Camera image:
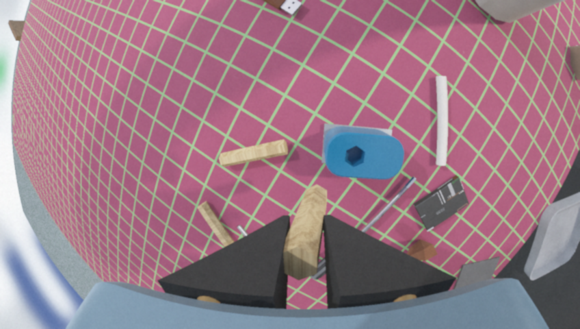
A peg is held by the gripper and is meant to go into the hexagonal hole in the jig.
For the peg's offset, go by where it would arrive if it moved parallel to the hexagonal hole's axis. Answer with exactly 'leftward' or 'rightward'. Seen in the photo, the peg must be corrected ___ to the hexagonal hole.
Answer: rightward

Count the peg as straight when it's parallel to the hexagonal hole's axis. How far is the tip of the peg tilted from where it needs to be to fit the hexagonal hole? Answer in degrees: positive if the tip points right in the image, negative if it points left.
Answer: +3°

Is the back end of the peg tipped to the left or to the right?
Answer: left

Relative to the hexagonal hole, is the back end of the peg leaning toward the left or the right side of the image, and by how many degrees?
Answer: Toward the left side, 3 degrees

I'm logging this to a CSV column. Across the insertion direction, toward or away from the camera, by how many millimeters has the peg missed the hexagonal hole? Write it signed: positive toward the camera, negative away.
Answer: -5.5

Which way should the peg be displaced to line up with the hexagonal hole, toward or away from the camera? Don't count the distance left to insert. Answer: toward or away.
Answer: toward

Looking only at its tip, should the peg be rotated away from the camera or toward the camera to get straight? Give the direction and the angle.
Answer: Toward the camera, 5°
